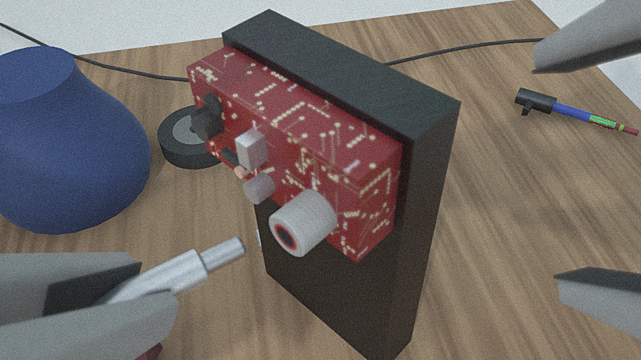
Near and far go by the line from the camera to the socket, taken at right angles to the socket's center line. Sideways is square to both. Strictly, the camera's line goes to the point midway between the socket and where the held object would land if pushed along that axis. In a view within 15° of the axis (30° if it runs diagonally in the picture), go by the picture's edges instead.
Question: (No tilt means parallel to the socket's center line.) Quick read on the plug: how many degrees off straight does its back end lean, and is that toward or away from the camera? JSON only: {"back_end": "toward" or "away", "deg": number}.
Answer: {"back_end": "away", "deg": 7.4}

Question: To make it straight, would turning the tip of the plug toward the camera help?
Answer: No

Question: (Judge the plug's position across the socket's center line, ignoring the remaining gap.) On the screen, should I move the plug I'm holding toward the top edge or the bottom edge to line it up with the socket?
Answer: bottom

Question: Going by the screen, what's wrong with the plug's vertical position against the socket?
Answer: It's high

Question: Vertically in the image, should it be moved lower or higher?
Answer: Lower

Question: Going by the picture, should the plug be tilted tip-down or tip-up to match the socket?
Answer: tip-up

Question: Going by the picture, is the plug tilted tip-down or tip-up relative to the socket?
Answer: tip-down

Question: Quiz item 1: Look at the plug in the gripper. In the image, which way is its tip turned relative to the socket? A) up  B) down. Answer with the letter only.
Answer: B

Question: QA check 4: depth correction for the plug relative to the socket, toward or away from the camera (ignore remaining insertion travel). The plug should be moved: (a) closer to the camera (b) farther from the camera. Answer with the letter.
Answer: a

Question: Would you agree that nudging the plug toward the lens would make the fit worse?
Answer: No
